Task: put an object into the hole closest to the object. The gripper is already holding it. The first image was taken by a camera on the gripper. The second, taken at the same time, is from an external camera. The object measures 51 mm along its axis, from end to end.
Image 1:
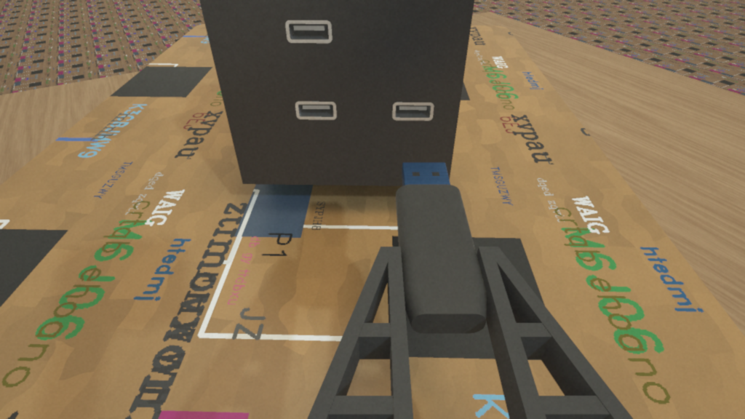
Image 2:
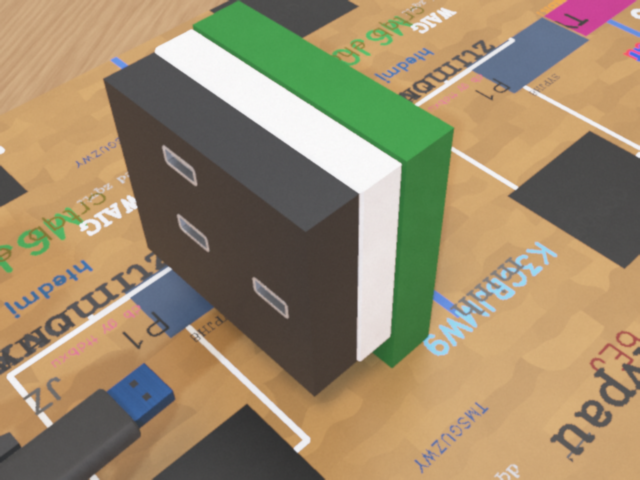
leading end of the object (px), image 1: (423, 168)
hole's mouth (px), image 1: (412, 111)
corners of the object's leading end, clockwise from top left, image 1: (402, 162), (445, 162), (443, 175), (401, 175)
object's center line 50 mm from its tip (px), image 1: (447, 317)
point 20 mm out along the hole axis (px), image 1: (416, 139)
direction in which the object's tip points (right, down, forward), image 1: [0.00, -0.64, 0.77]
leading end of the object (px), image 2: (160, 380)
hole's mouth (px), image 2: (270, 297)
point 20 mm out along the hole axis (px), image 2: (213, 339)
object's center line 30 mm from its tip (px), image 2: (59, 460)
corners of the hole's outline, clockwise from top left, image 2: (255, 279), (285, 304), (286, 315), (256, 290)
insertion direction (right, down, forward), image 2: [0.72, -0.52, 0.45]
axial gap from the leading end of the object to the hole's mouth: 38 mm
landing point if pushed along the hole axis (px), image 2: (272, 297)
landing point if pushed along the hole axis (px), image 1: (415, 109)
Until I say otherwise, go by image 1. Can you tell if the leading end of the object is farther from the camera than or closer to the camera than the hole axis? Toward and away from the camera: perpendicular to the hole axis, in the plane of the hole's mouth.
closer
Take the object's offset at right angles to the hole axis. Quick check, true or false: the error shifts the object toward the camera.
True
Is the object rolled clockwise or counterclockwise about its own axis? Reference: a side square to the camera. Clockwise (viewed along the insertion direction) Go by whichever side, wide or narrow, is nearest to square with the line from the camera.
clockwise
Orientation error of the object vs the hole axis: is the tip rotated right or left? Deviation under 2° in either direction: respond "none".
none
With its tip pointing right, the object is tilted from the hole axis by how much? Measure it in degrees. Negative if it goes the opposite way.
-0.9
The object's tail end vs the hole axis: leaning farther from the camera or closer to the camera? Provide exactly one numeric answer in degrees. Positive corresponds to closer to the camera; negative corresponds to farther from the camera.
-1.3
